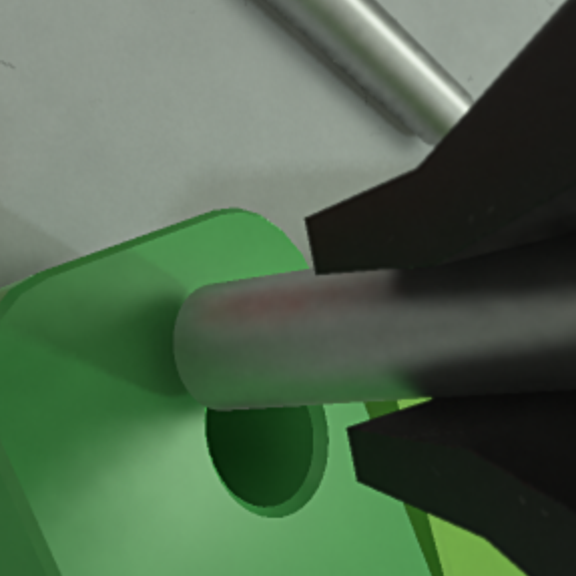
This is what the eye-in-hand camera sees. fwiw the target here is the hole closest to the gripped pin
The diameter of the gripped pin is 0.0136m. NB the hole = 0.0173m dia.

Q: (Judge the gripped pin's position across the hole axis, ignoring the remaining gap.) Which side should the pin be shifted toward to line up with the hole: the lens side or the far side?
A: the far side

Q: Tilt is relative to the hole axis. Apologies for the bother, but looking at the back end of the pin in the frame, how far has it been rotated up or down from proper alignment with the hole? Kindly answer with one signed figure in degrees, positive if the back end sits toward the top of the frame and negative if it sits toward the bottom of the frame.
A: -7°

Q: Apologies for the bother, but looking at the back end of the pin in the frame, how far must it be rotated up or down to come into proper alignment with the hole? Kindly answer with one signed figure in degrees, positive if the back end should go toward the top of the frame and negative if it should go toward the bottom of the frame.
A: +7°

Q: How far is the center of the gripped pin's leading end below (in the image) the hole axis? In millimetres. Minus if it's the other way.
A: -11

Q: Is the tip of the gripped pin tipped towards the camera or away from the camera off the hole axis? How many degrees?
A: 4° towards
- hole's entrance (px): (270, 430)
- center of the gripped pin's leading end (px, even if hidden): (209, 347)
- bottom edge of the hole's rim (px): (287, 503)
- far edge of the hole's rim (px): (318, 416)
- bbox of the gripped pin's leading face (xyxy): [173, 298, 242, 397]
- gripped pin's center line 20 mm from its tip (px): (361, 331)
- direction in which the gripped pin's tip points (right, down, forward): [-0.83, 0.09, 0.55]
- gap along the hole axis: 2 mm
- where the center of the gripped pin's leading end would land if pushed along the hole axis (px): (197, 351)
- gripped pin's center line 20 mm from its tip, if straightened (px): (348, 308)
